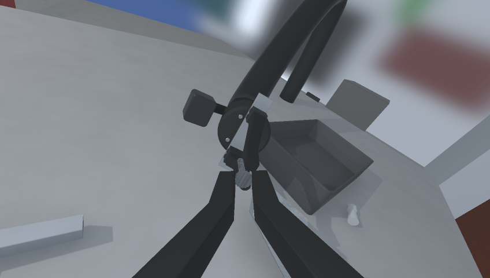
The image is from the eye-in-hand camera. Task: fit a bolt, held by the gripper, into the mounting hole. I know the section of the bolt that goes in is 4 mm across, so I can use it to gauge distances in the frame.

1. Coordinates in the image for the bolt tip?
x=240, y=160

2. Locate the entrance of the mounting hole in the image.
x=245, y=186

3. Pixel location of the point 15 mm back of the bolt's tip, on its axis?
x=242, y=172

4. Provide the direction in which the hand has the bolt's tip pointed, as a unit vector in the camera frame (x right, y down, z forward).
[-0.10, -0.34, 0.94]

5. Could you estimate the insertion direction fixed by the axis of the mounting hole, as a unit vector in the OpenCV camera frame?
[-0.02, -0.36, 0.93]

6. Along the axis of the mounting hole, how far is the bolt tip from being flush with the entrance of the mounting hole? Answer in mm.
0.8 mm

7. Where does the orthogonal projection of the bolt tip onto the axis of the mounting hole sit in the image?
x=245, y=186

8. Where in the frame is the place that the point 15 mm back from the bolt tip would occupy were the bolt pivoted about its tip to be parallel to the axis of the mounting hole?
x=240, y=172

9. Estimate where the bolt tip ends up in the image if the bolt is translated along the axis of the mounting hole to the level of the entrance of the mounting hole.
x=240, y=160

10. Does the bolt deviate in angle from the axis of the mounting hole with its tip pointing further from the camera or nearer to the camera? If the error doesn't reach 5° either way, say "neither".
neither

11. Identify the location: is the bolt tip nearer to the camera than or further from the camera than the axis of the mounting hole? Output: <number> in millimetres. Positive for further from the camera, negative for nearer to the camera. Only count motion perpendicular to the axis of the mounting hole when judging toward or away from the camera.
-20.4
